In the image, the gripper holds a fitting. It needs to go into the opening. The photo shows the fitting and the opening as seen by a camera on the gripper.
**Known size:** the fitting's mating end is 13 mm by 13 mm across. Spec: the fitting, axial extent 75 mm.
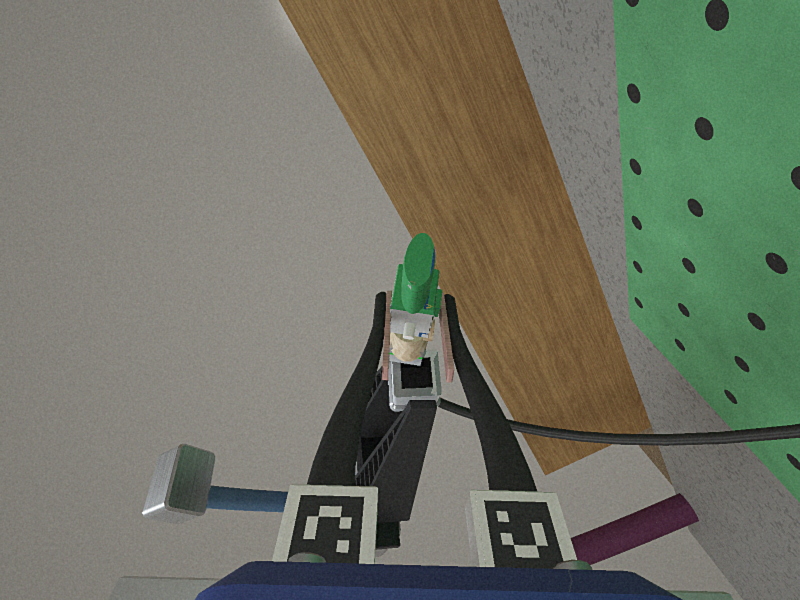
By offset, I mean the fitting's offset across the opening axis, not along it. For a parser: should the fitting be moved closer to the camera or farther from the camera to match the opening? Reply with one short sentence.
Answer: It should be moved closer to the camera.
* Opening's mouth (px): (416, 372)
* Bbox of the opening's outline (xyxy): [399, 357, 433, 388]
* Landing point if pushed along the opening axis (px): (406, 352)
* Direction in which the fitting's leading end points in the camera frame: [-0.03, 0.43, 0.90]

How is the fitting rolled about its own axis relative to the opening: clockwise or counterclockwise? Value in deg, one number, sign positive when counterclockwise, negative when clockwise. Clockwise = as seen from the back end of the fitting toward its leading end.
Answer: -12
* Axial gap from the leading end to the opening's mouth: 4.6 mm

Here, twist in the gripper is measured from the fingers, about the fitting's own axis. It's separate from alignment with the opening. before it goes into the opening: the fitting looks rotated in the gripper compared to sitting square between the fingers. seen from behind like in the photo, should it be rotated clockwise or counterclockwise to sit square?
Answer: counterclockwise

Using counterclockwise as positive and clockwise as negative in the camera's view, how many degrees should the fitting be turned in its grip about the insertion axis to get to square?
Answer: +7°

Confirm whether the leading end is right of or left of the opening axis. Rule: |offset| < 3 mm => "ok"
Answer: Left
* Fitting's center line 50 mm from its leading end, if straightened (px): (414, 298)
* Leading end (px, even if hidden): (406, 349)
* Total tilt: 0°
